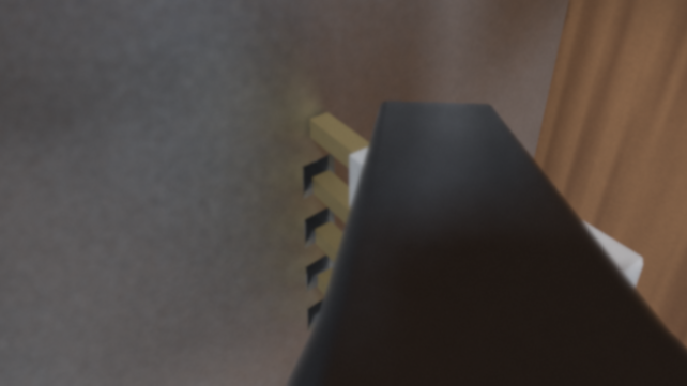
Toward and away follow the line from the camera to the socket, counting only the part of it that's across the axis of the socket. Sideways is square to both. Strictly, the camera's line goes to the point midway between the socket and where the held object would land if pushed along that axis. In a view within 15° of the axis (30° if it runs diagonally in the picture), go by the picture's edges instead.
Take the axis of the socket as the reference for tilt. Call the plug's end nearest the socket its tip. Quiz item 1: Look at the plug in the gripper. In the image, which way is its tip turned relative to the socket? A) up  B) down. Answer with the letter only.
A
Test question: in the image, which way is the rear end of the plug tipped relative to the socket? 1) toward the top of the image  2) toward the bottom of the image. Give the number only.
2
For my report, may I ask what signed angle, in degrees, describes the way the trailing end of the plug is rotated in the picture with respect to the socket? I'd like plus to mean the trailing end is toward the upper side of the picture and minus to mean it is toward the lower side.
-3°
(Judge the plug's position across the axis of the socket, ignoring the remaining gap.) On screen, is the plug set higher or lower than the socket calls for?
higher
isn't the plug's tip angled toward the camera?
no
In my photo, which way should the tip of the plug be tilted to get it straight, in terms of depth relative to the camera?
Toward the camera
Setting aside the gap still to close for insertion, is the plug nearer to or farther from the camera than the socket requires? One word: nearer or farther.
nearer
